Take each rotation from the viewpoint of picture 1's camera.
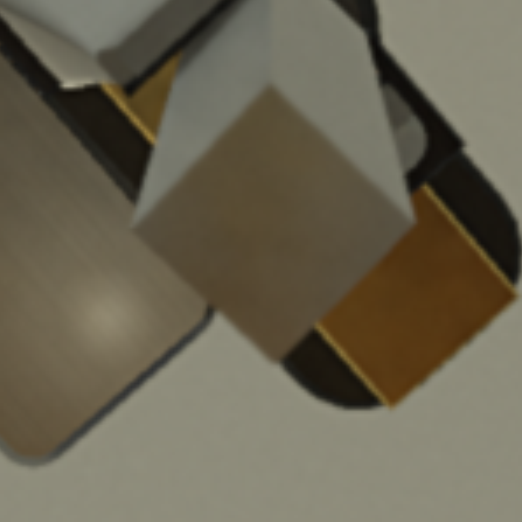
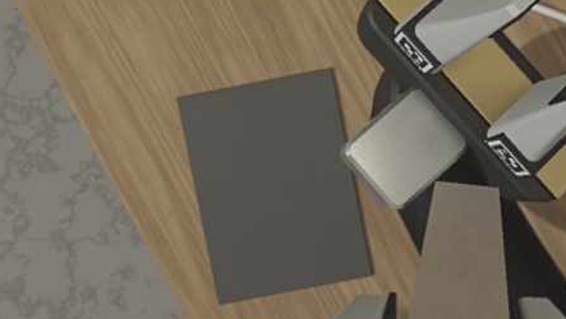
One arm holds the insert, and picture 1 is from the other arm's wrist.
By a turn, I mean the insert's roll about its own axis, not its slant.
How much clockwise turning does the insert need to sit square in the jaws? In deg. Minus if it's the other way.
5
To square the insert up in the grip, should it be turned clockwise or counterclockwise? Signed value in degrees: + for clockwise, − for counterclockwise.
5
